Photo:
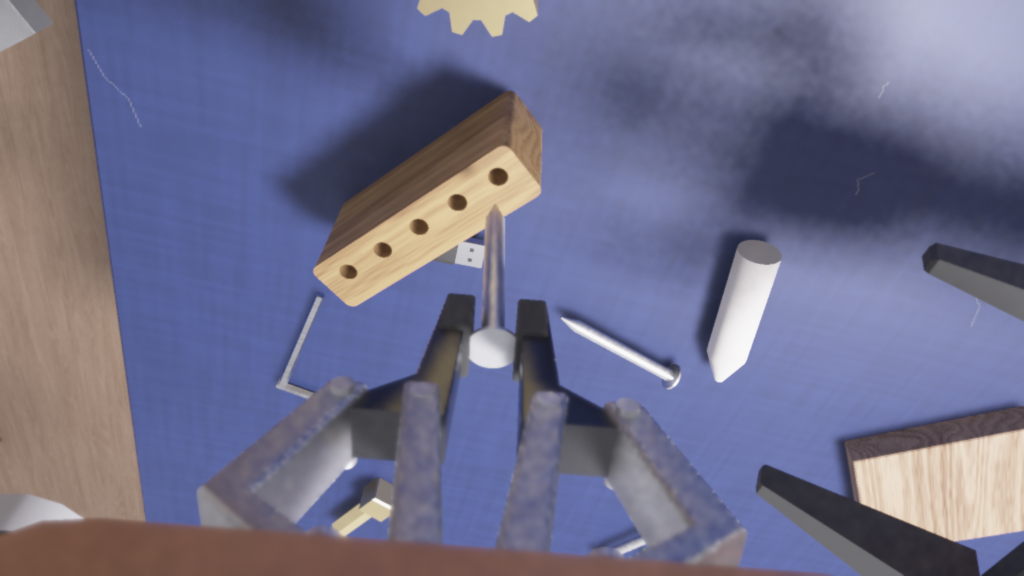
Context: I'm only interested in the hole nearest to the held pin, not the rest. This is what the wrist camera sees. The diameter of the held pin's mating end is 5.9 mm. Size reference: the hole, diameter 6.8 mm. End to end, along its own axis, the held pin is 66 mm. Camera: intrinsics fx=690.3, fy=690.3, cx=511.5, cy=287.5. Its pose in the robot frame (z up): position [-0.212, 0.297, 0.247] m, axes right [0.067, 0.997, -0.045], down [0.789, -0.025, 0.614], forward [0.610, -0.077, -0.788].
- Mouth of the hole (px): [498, 176]
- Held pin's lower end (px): [495, 205]
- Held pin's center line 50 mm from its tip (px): [493, 306]
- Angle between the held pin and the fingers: 14 degrees
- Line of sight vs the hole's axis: 29 degrees
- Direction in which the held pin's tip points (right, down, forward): [-0.01, -0.62, 0.79]
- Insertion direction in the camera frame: [0.05, -0.61, 0.79]
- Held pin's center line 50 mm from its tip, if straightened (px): [482, 305]
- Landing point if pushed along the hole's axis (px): [498, 182]
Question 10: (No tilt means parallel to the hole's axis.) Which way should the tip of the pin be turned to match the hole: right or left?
Right
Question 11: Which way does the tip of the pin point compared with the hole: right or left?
Left
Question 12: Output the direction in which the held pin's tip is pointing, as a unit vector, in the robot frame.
[-0.01, -0.05, -1.00]
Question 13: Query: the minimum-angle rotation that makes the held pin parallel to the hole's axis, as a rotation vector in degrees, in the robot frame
[3, 0, 0]
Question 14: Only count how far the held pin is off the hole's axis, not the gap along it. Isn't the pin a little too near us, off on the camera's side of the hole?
No
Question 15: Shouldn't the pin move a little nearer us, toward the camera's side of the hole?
Yes
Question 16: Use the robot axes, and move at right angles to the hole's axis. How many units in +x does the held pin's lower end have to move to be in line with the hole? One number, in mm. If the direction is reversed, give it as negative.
-2.2
